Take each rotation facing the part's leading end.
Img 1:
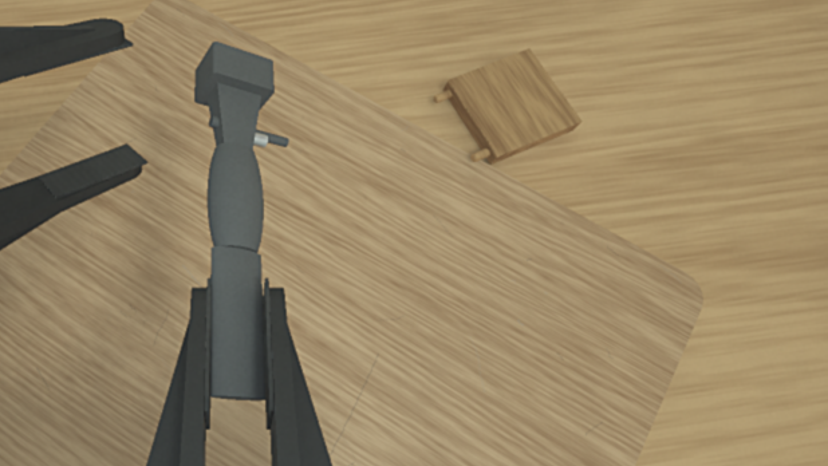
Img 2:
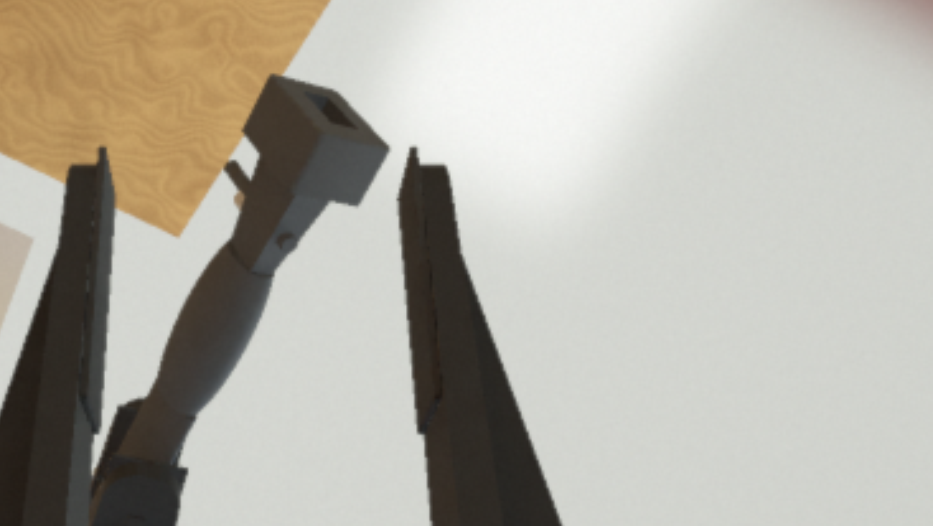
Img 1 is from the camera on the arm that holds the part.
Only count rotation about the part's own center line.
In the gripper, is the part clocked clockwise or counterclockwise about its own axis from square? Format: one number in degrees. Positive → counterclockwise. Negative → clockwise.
25.3

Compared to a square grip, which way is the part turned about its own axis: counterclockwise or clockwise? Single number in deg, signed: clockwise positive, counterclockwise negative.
-25.3
